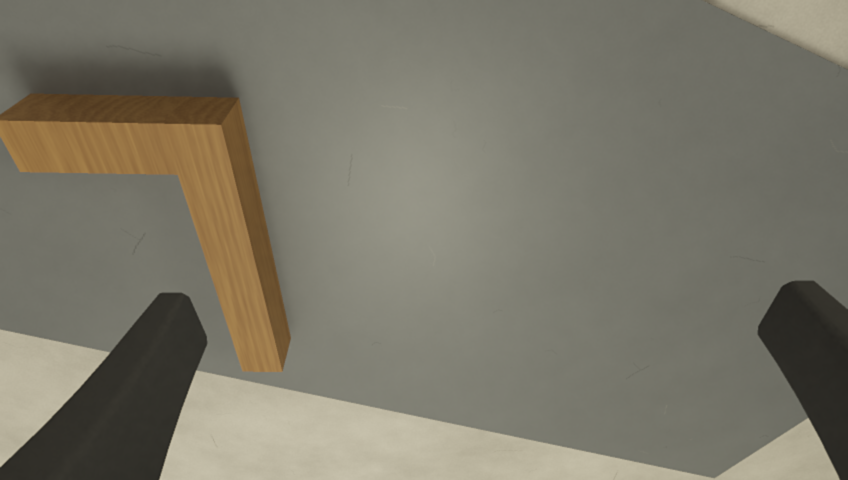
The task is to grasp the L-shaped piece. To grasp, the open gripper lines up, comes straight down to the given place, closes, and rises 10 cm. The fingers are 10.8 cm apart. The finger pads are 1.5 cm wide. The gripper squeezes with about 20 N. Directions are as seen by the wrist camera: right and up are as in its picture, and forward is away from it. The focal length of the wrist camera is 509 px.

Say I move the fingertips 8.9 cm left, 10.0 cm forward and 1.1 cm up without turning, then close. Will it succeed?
No.

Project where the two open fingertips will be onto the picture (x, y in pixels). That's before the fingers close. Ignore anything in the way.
(84, 248) and (362, 243)

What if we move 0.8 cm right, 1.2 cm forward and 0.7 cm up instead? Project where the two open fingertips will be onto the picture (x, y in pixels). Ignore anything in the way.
(259, 277) and (768, 267)

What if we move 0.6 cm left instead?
(166, 317) and (737, 306)

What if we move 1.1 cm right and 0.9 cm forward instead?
(269, 310) and (791, 301)
